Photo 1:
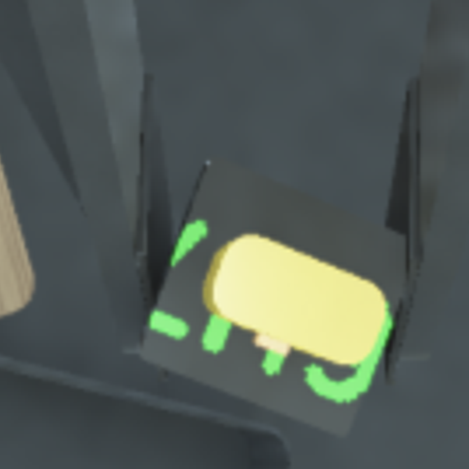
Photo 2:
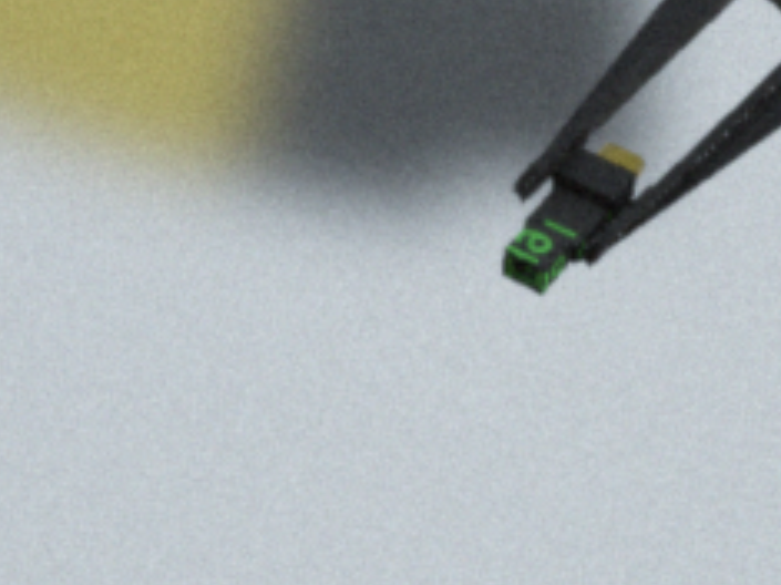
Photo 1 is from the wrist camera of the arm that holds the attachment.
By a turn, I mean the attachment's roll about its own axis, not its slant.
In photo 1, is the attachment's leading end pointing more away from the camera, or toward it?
Away
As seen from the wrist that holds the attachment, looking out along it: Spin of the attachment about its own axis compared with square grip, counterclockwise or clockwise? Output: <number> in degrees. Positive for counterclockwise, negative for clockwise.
-20
